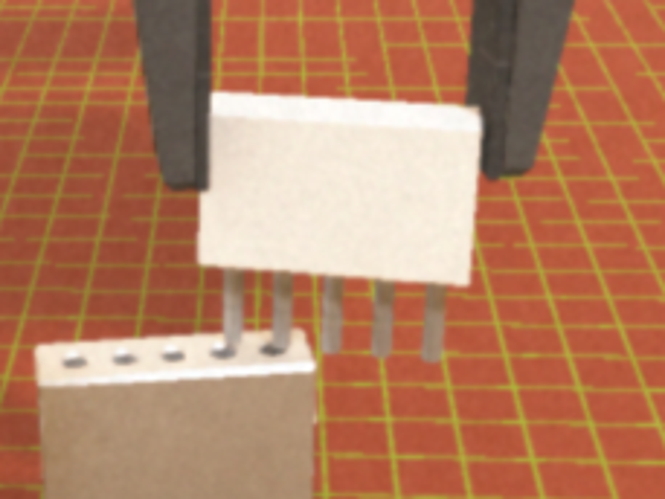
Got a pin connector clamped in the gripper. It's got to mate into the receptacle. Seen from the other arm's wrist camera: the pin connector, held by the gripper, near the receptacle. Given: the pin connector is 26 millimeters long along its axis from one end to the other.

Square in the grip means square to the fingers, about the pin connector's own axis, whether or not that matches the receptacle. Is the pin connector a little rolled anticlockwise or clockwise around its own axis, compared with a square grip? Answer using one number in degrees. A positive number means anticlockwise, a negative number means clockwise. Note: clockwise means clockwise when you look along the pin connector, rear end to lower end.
-17.0

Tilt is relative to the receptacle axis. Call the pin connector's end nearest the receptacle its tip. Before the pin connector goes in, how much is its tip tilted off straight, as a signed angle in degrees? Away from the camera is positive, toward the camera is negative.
-2.9°

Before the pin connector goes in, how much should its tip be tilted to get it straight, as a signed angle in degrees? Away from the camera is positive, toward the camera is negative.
+2.9°

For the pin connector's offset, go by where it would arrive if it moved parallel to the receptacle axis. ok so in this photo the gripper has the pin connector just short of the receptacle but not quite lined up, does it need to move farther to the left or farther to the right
farther to the left

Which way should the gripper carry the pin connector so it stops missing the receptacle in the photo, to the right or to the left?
It should carry it to the left.

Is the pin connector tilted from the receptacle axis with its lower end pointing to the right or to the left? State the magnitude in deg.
Left, 0.6°

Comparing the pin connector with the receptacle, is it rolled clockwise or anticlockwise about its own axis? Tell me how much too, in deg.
Clockwise, 17.0°

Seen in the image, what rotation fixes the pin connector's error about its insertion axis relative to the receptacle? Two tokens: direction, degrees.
anticlockwise 17.0

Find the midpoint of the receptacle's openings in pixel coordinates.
(173, 354)

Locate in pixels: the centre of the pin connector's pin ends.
(330, 348)

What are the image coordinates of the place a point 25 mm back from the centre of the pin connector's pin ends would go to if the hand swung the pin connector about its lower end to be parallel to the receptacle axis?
(338, 122)

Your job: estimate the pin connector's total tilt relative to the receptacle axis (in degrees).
3.0°
